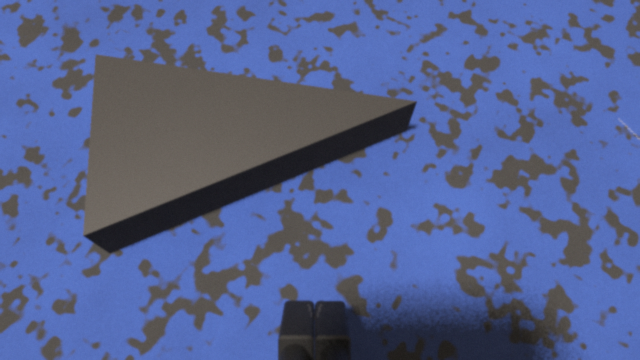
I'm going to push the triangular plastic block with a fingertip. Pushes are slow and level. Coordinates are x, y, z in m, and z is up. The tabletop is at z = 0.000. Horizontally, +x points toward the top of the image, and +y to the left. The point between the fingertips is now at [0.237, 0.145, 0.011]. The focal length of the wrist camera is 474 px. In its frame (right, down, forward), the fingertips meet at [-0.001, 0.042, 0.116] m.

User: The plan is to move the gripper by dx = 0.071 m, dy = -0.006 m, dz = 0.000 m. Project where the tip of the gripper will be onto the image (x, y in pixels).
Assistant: [333, 104]

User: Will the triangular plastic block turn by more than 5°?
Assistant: Yes.

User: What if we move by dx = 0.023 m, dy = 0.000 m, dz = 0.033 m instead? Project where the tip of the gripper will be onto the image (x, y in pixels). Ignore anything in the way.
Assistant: [315, 219]
